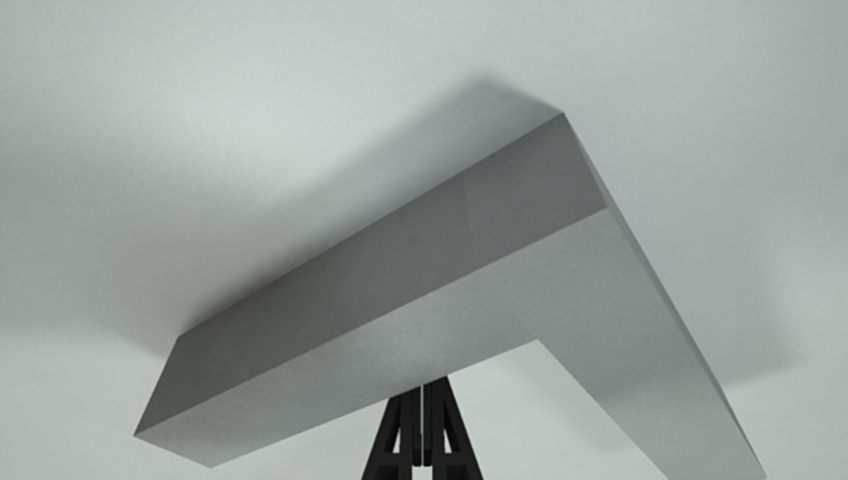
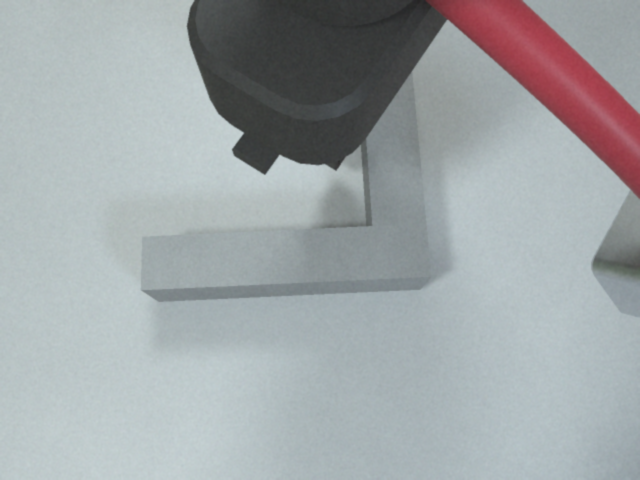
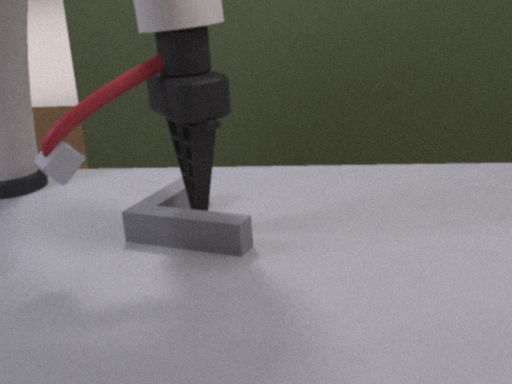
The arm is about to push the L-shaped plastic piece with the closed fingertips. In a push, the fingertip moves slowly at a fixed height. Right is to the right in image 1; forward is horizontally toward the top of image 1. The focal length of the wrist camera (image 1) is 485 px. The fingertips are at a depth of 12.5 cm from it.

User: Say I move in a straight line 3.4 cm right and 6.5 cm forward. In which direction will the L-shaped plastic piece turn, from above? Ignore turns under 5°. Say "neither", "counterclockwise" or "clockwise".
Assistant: clockwise
